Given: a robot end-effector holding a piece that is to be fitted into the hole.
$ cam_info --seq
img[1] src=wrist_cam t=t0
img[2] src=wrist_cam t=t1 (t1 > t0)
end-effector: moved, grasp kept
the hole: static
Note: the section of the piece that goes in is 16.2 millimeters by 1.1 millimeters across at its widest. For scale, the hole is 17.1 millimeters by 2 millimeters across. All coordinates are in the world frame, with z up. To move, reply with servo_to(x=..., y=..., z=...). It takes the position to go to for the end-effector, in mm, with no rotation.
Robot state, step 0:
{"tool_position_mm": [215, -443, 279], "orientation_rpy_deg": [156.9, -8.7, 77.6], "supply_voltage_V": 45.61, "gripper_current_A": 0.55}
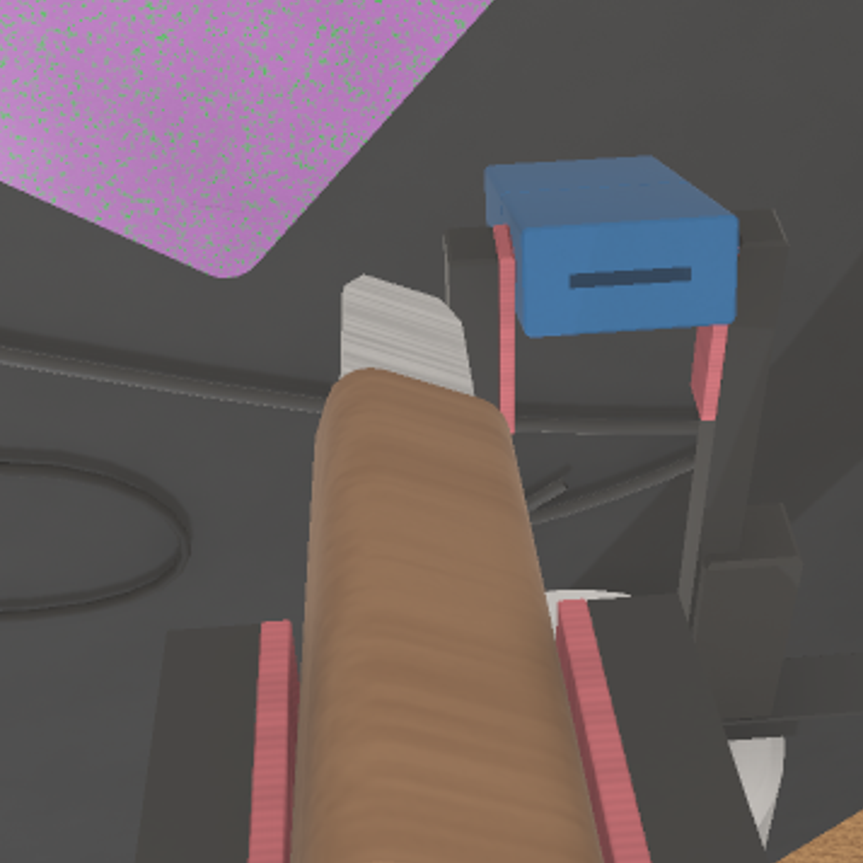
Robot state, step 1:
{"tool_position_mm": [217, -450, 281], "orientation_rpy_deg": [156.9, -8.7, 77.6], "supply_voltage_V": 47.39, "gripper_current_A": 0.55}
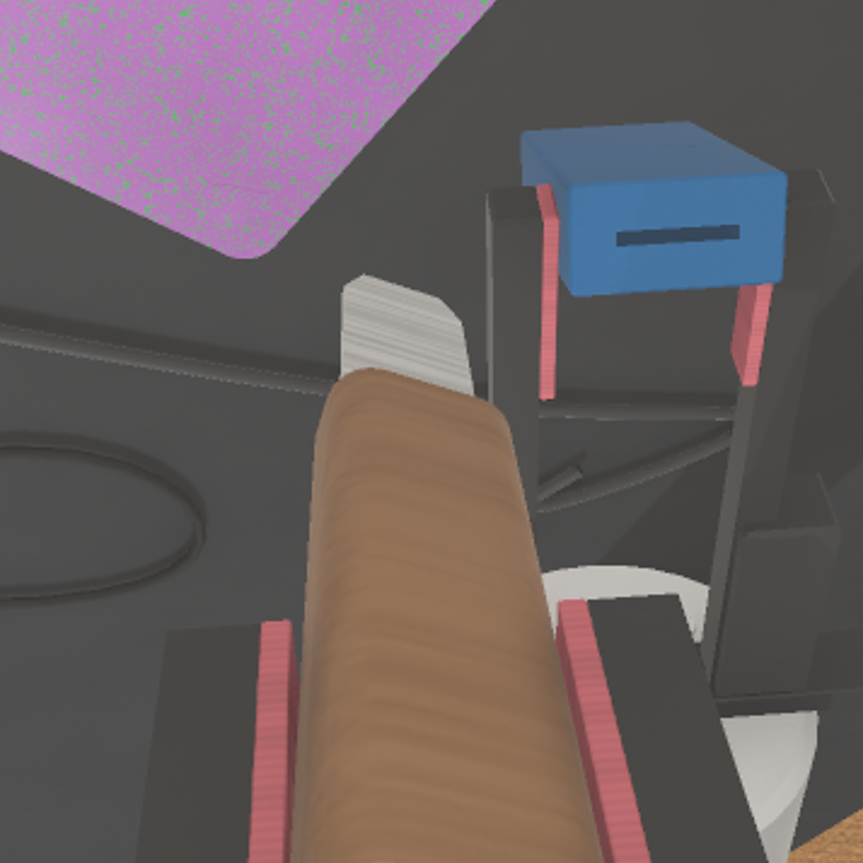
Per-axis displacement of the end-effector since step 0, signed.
[2, -7, 2]
